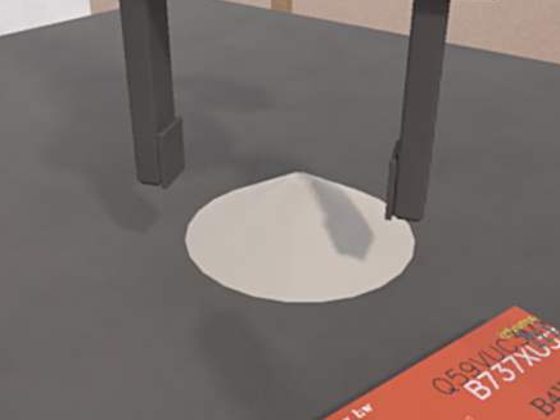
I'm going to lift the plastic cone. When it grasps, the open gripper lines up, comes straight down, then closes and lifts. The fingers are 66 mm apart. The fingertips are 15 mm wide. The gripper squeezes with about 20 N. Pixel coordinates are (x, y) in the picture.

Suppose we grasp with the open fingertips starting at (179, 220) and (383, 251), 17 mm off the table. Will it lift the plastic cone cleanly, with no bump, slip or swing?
No
